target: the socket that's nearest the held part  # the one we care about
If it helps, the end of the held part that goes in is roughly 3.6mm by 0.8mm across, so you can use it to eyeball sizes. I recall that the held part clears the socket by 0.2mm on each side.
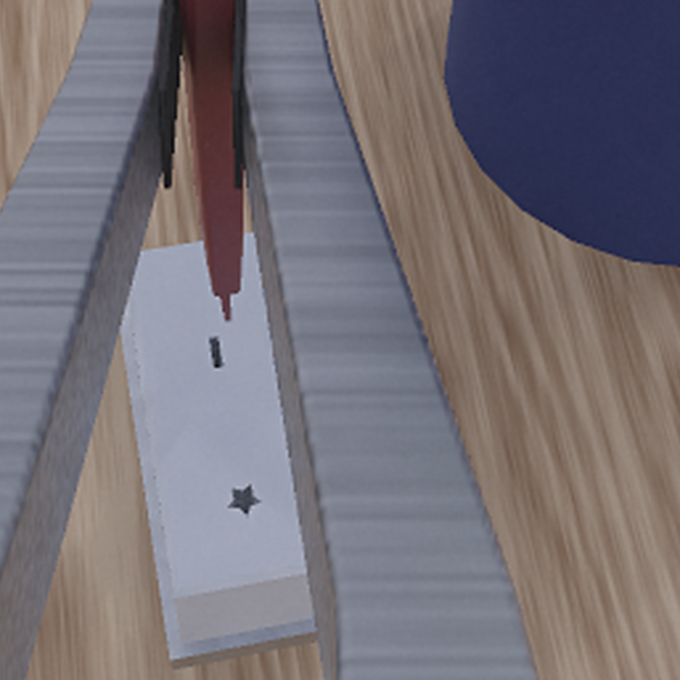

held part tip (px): [225, 307]
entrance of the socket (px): [216, 352]
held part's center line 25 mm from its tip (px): [218, 187]
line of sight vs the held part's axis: 28 deg
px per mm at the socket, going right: 8.6
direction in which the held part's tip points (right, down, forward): [0.00, 0.60, 0.80]
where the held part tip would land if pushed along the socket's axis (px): [228, 352]
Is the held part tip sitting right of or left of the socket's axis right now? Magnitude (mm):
1.4 mm right
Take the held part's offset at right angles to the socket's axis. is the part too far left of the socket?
no
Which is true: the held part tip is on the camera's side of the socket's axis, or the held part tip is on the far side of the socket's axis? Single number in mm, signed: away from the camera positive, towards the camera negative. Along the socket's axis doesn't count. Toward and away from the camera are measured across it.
-0.2
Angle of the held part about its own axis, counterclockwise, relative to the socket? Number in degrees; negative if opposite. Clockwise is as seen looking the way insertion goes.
0
